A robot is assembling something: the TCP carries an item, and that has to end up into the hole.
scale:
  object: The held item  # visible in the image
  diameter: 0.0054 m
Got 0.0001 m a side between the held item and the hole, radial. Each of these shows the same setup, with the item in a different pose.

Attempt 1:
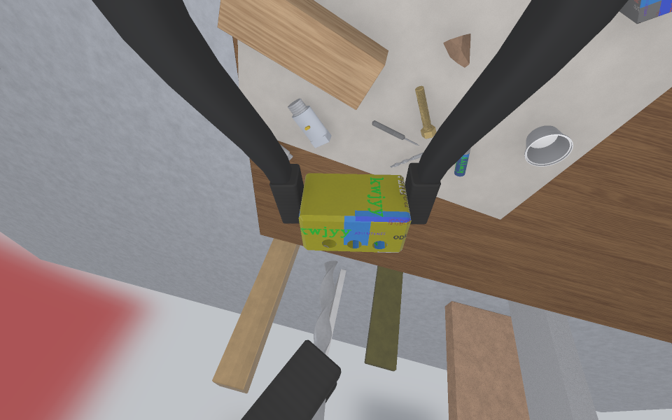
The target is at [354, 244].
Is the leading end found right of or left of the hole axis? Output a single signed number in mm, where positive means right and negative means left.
-8.5

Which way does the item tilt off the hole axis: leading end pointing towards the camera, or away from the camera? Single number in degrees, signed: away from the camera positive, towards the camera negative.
+2

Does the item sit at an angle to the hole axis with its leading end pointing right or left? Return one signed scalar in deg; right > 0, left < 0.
+3

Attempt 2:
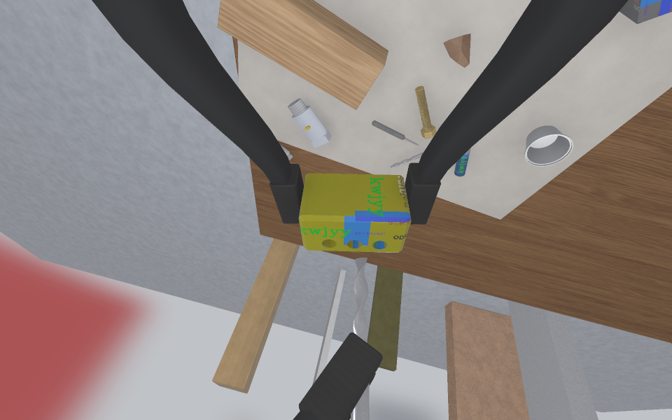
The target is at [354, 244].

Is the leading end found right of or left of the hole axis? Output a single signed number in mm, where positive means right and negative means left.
+2.5

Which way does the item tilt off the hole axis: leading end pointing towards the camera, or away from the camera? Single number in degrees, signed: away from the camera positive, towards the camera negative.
-8

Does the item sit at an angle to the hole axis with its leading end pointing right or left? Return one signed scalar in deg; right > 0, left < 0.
+1

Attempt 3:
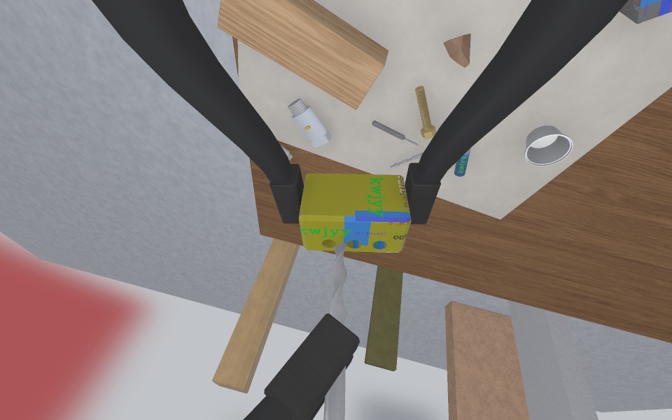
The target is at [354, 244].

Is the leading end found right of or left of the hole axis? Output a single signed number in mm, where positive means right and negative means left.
-5.3

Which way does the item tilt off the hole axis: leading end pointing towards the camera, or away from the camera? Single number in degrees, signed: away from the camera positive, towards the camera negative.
0

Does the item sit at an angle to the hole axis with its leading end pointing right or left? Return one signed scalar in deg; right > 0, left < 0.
0
